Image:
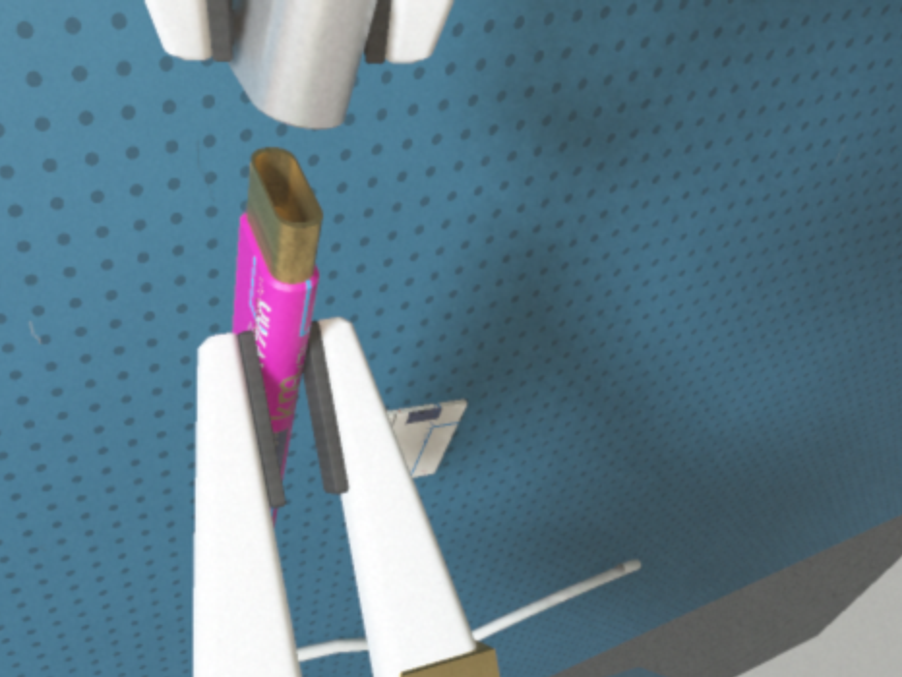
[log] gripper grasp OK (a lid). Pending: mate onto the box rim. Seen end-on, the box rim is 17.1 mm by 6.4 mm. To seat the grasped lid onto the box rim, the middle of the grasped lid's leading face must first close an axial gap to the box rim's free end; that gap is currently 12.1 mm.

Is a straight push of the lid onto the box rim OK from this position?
No. Swing the lid's rear end 6 degrees to the left and 10 degrees nearer to the camera, pivoting on its leading end. Shift the lid 1.8 mm to the right and 2.7 mm nearer to the camera. Then guide it straight on.

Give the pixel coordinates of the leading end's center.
(282, 86)

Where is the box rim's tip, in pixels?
(286, 185)

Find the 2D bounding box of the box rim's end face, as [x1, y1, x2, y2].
[251, 147, 322, 228]

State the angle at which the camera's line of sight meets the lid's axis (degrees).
70 degrees

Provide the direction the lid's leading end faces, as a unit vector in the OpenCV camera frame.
[-0.24, 0.68, 0.69]

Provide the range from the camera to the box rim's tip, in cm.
11.3 cm

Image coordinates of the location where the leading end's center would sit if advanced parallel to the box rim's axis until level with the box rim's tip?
(274, 171)
